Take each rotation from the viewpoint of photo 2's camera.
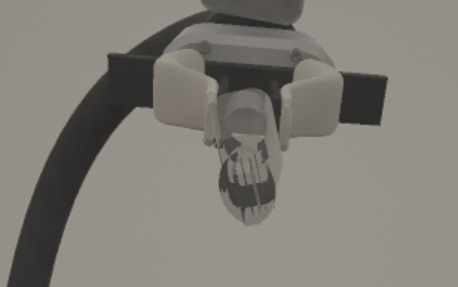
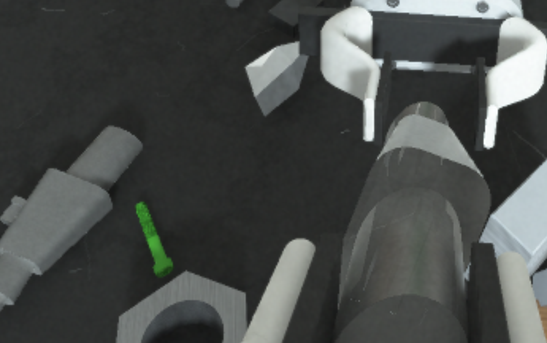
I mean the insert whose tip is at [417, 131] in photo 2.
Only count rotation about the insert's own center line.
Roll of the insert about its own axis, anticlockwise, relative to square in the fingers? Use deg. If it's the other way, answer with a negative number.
-16
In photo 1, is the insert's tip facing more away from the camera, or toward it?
Toward
